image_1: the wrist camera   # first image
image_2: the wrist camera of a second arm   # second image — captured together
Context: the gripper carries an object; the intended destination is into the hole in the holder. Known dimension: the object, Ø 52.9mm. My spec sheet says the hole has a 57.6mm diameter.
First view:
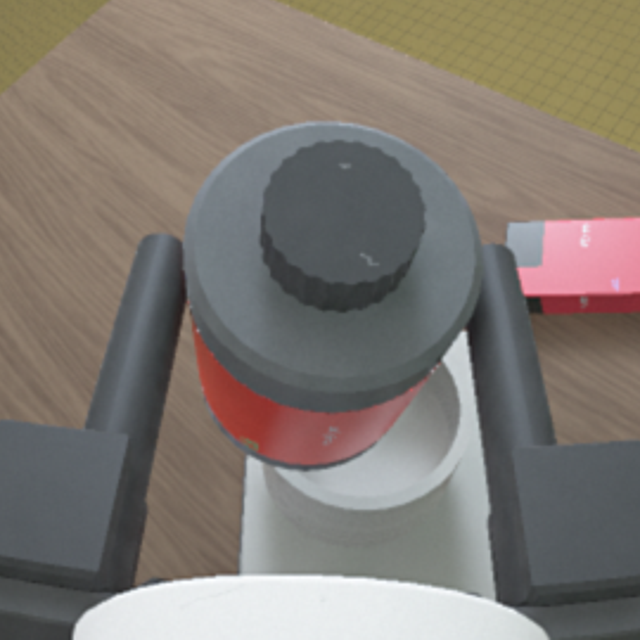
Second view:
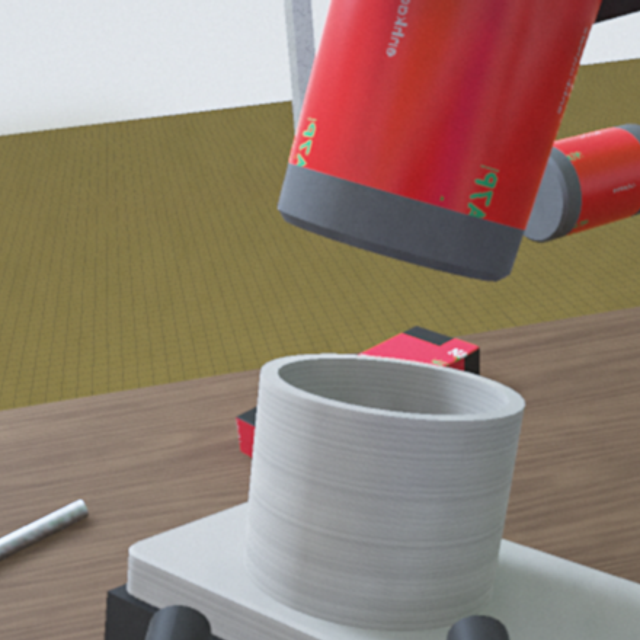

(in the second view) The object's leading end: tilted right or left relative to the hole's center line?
left

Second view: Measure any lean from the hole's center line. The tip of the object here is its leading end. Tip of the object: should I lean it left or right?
Right.

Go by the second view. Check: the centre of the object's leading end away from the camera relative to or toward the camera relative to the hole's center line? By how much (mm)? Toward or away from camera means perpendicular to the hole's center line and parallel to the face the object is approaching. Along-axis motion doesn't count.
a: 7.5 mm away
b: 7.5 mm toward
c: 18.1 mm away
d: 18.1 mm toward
d

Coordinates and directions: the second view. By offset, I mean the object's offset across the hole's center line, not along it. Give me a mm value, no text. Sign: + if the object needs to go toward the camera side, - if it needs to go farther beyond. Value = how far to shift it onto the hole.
-18.1

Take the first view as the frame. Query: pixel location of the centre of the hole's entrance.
(364, 405)

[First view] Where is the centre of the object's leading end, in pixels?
(303, 373)

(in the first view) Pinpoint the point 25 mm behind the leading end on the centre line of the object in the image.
(311, 342)

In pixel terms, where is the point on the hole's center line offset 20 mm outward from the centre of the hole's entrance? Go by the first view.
(368, 378)

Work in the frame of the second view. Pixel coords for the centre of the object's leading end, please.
(391, 249)

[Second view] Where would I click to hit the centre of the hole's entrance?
(392, 383)

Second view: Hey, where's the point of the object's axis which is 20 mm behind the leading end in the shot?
(417, 158)

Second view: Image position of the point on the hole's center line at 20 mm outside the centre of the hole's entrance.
(402, 303)

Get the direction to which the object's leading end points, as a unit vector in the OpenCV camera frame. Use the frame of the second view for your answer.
[-0.27, 0.93, 0.26]

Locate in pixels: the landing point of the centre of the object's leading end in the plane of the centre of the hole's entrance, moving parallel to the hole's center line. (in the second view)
(372, 397)

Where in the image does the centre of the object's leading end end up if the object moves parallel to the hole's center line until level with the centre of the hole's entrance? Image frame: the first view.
(303, 420)
